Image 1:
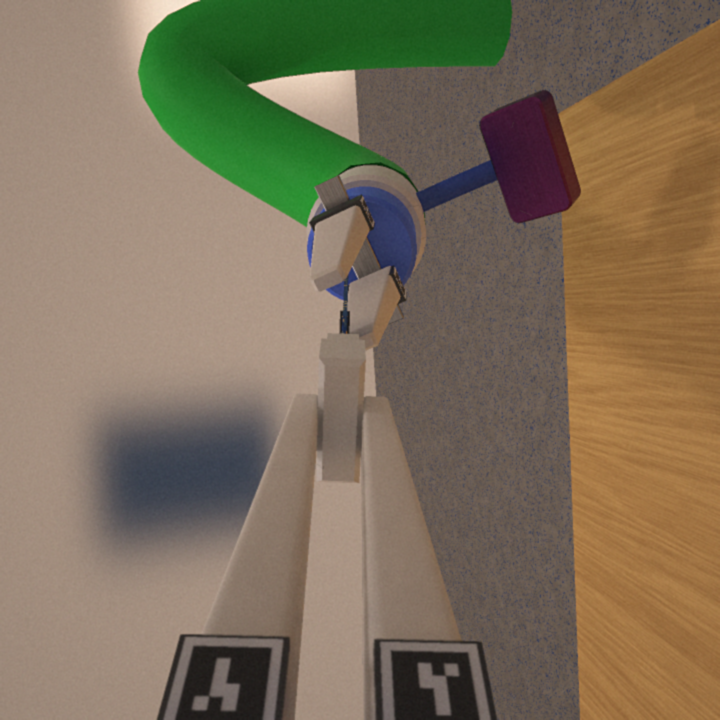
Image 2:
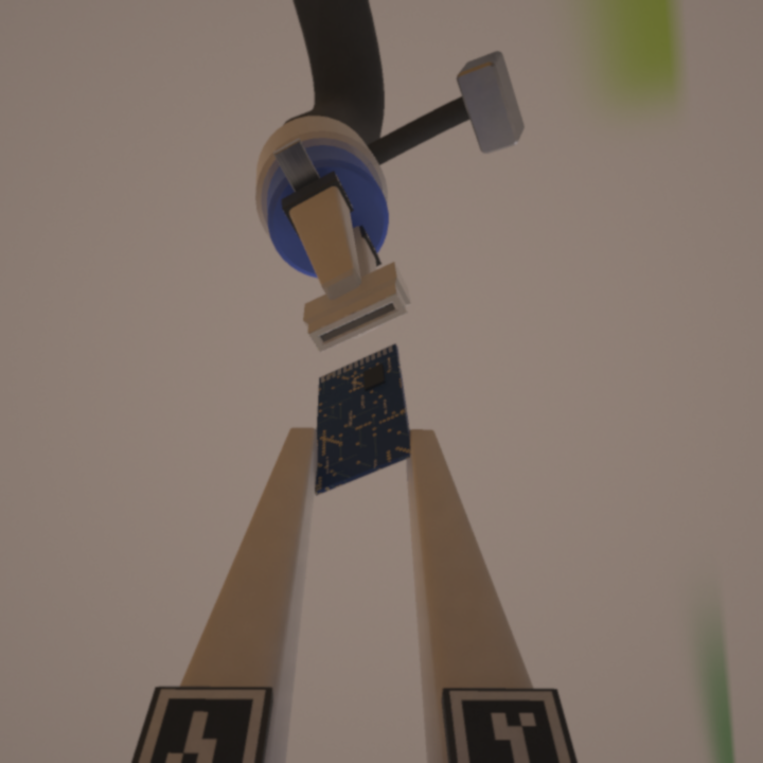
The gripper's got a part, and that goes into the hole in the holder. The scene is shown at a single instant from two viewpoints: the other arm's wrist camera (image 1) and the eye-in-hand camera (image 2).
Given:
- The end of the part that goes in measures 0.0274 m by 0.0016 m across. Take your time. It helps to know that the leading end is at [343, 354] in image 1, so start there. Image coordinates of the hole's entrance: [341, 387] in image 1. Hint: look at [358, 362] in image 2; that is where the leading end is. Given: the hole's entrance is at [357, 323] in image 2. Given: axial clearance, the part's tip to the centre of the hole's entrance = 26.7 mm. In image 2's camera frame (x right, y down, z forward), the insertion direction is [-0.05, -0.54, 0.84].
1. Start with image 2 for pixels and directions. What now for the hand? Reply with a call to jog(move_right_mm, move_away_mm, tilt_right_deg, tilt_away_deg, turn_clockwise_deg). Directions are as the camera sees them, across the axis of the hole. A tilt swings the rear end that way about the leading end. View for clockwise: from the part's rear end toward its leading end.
jog(0.3, 0.2, 0, 0, 0)
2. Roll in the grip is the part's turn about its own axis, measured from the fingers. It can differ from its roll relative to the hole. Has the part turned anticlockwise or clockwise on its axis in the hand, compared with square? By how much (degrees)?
28 degrees anticlockwise
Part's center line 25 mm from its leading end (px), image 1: [344, 328]
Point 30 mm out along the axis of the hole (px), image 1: [342, 349]
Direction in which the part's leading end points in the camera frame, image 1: [0.01, 0.39, -0.92]
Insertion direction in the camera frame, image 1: [0.01, 0.39, -0.92]
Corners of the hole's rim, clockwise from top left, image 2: [319, 336], [392, 303], [395, 310], [323, 343]
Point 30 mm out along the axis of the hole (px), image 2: [359, 368]
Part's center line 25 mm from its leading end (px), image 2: [359, 407]
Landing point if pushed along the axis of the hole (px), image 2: [356, 323]
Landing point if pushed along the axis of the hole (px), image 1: [342, 387]
